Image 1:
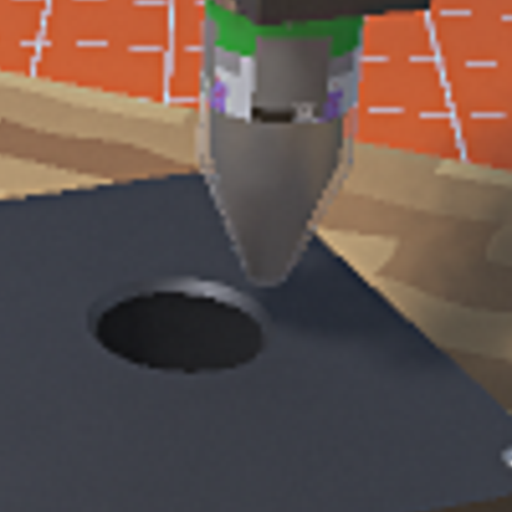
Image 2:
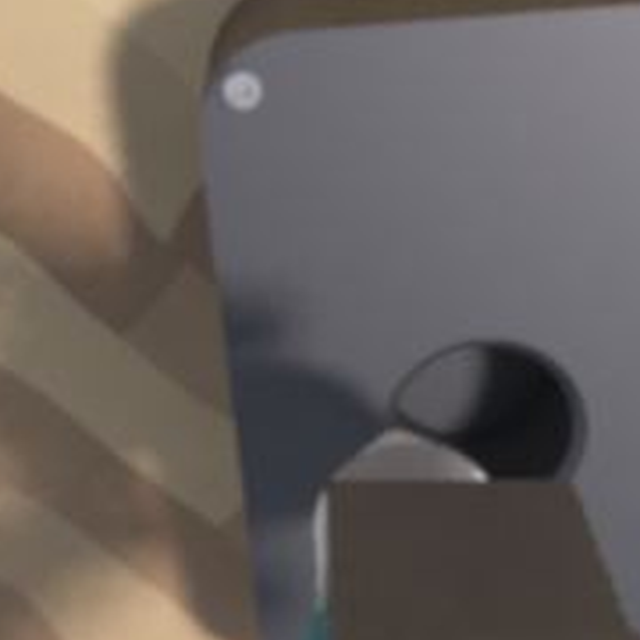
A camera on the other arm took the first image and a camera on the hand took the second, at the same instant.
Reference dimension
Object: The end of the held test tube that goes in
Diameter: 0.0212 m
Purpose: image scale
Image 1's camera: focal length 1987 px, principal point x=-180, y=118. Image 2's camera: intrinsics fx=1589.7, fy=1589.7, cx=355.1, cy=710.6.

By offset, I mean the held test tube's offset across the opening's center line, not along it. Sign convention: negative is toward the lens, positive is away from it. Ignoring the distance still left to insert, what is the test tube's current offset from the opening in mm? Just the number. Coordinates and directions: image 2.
-4.2

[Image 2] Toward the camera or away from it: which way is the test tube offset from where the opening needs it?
Toward

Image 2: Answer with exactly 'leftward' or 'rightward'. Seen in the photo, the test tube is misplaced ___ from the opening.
leftward

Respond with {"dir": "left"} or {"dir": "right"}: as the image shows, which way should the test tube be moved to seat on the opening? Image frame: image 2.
{"dir": "right"}

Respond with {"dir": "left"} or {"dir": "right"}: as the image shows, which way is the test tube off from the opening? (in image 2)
{"dir": "left"}
